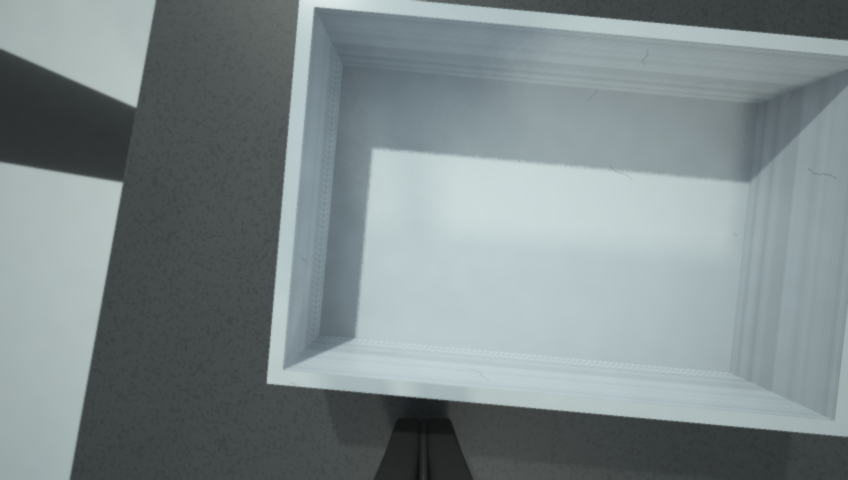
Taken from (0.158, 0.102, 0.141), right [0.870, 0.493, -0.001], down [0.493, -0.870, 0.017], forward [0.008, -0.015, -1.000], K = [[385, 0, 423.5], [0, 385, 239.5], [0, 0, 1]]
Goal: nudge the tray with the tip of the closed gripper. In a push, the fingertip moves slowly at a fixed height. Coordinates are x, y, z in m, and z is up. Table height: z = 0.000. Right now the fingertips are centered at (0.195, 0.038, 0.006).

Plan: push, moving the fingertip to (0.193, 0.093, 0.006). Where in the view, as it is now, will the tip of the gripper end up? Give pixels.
(494, 304)

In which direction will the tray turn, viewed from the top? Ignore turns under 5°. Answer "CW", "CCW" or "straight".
straight

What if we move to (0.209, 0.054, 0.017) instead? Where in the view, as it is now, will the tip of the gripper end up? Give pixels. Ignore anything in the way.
(485, 438)
